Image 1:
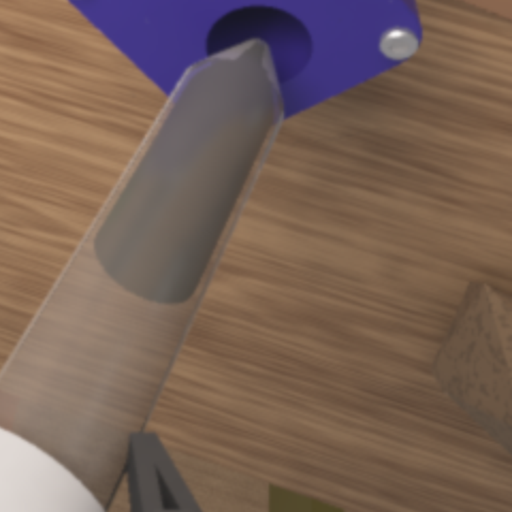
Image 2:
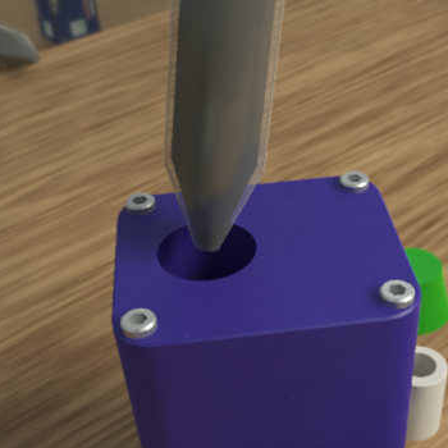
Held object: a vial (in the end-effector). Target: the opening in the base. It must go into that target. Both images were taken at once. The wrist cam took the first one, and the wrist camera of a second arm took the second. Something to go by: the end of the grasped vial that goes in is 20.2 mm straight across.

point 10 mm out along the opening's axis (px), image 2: [202, 210]
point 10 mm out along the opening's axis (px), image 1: [257, 77]
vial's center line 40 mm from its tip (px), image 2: [223, 51]
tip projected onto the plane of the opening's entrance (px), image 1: [257, 47]
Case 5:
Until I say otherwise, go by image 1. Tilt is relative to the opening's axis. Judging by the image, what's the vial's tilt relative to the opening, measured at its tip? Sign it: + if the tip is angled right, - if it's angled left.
15.2°
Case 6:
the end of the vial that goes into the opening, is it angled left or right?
right
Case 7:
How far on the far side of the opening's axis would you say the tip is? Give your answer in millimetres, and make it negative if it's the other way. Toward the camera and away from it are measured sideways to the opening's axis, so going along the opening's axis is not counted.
0
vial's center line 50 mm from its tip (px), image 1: [170, 214]
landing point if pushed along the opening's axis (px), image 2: [207, 249]
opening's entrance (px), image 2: [206, 249]
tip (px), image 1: [257, 49]
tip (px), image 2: [206, 246]
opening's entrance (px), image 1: [258, 47]
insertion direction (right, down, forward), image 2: [0.04, 0.75, 0.65]
